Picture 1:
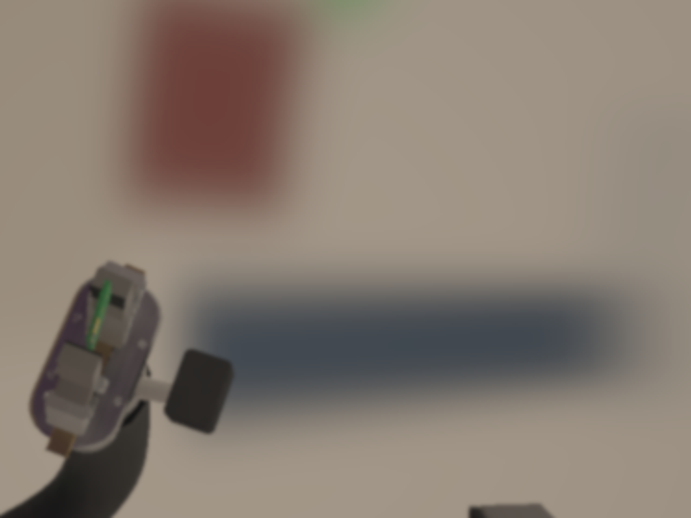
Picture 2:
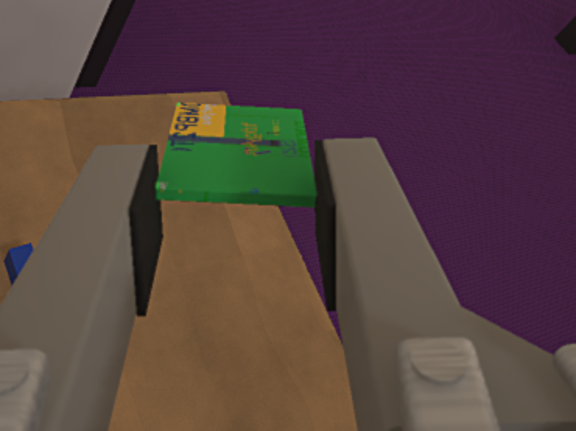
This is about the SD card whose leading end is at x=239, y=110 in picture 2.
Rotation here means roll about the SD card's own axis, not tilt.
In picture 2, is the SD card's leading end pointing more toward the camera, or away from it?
away

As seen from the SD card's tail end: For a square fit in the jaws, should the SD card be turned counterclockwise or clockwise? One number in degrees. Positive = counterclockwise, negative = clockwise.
5

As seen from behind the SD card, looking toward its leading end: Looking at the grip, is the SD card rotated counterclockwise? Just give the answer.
no

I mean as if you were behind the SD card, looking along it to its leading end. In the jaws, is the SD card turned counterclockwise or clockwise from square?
clockwise
